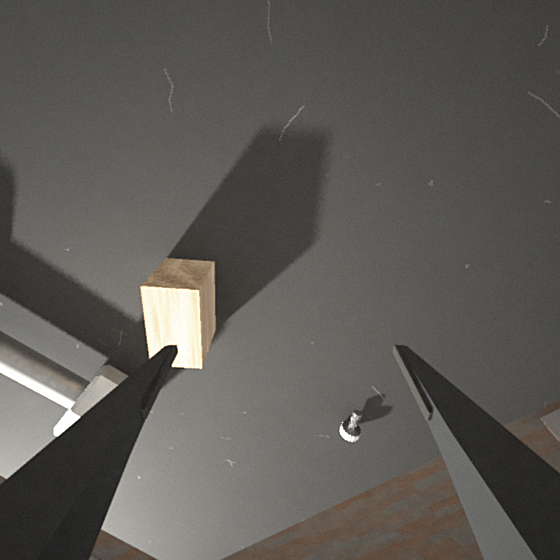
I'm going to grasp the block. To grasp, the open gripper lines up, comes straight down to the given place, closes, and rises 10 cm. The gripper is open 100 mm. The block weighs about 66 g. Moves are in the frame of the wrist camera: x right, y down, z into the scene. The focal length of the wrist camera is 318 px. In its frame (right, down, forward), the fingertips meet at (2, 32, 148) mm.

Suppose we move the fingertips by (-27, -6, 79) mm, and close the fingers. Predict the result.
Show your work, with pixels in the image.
Open fingertips: (176, 315) and (316, 315)
Their height above the table: 31 mm
Way in: a finger hits the block at (166, 326).
Answer: A finger hits the block on the way in.
